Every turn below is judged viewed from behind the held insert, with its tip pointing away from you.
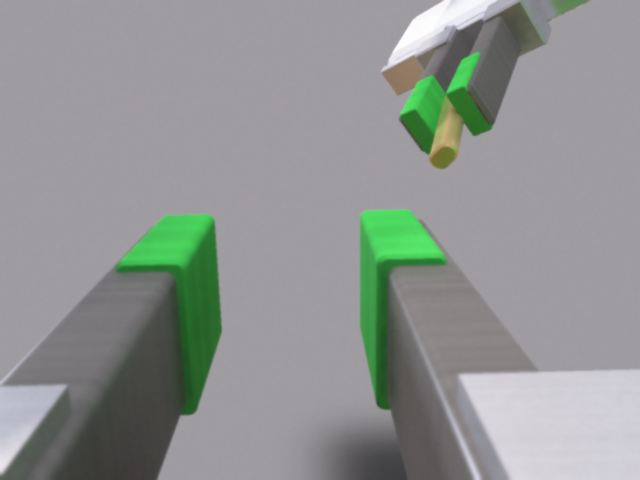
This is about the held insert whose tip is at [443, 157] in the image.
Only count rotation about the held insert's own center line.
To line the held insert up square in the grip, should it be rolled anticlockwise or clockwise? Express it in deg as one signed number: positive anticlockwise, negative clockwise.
+21
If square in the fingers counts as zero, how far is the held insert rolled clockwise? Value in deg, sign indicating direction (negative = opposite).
+21
